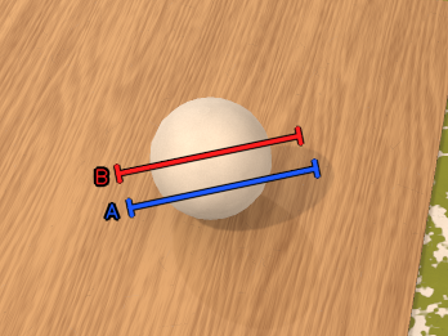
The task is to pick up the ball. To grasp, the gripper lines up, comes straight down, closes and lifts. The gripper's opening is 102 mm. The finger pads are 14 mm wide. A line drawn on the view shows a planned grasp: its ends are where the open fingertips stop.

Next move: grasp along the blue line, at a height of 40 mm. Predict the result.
A finger catches its edge, and pushes it aside.
